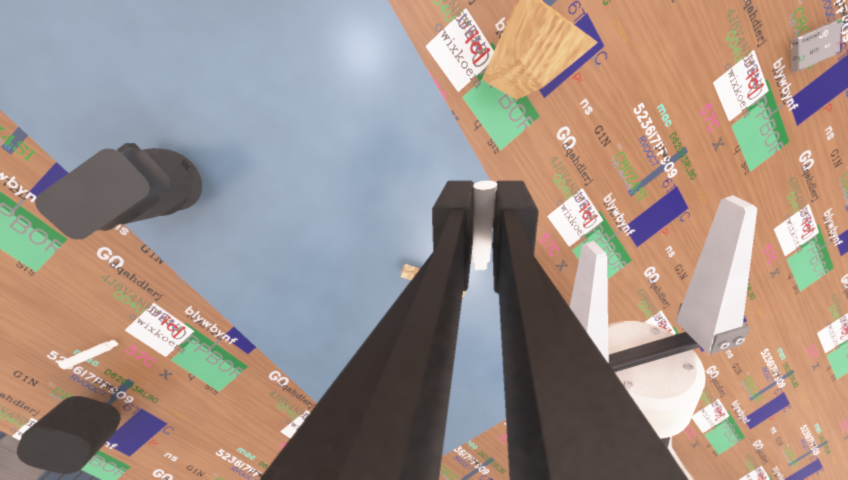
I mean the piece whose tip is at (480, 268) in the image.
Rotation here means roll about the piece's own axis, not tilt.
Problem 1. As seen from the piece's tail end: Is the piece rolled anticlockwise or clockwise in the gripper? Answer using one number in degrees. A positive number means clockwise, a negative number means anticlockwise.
-9
